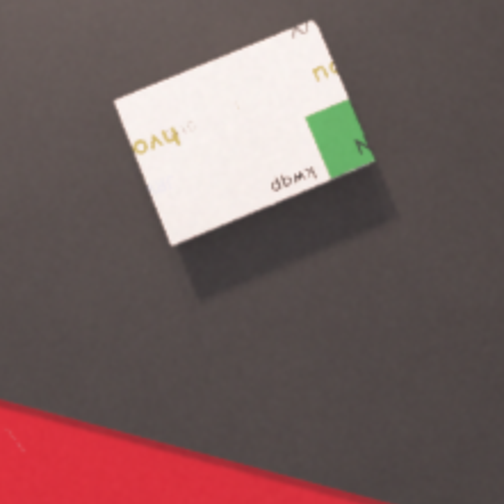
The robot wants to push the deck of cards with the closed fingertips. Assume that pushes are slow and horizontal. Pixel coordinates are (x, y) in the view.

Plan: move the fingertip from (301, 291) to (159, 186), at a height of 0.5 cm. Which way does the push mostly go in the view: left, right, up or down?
left

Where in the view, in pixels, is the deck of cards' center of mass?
(244, 133)

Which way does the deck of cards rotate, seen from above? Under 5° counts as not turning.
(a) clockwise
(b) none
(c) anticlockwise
a
